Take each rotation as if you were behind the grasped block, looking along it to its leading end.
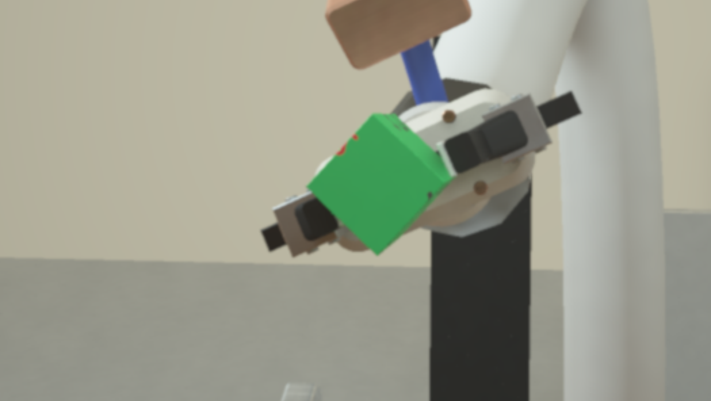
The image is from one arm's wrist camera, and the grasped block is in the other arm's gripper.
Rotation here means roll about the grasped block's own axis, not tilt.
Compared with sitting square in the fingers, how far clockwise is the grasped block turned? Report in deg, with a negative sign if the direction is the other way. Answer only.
23

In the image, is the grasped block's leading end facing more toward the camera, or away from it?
Toward
